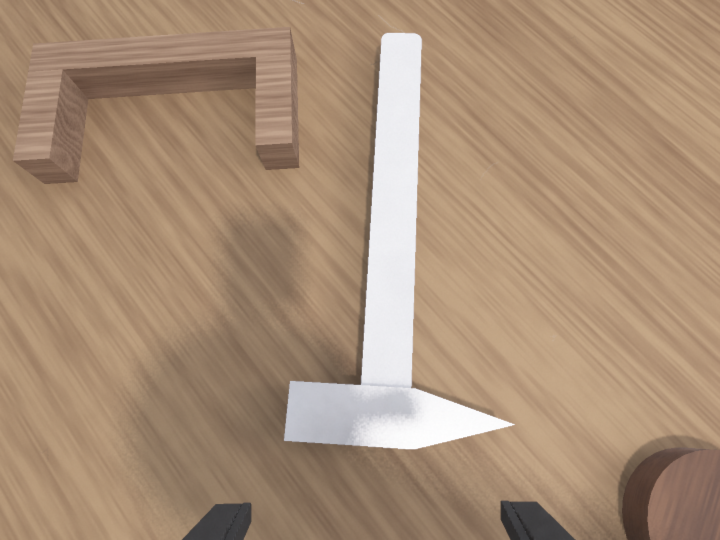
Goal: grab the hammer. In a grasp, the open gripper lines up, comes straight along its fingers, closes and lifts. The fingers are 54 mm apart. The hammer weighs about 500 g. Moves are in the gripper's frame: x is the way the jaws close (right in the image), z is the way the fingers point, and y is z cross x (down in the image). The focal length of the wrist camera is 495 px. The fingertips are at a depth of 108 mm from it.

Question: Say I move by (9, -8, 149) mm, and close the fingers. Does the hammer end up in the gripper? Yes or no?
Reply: Yes

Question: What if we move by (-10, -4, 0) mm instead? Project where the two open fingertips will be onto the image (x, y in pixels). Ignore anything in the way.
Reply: (206, 492) and (453, 490)

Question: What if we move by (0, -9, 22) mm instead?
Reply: (270, 434) and (477, 431)
